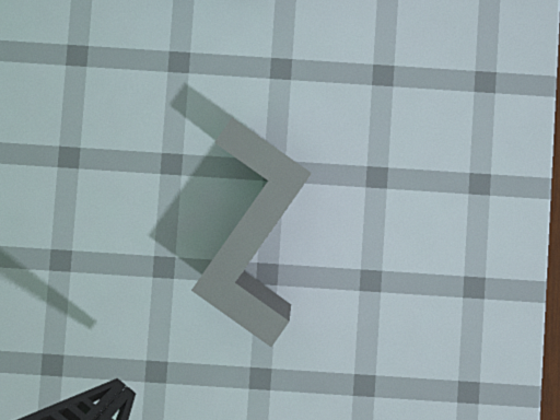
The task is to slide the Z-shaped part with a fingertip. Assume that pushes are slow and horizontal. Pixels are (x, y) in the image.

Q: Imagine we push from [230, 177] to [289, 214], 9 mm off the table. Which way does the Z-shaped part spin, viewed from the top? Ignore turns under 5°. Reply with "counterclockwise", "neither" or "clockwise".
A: clockwise
